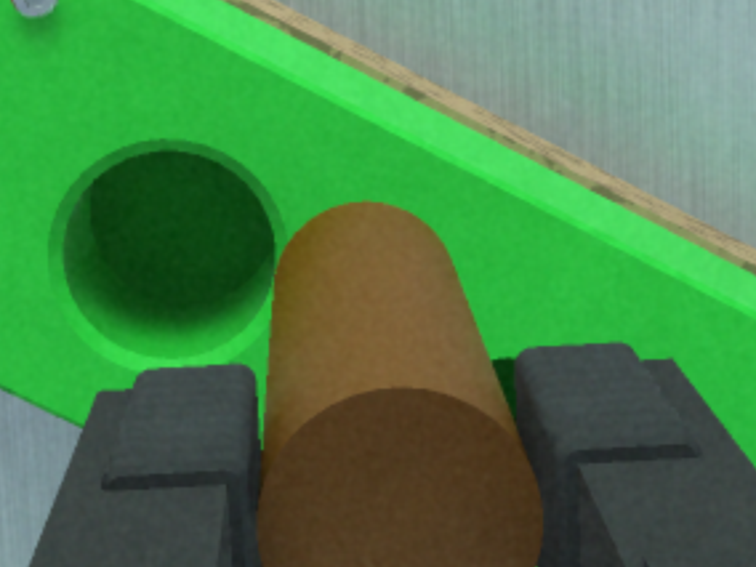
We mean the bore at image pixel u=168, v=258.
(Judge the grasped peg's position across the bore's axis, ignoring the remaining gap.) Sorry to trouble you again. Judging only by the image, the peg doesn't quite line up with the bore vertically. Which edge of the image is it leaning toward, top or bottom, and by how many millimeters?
Bottom, 0.7 mm
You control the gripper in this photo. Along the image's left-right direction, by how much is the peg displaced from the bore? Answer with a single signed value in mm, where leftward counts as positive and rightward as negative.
-23.0 mm
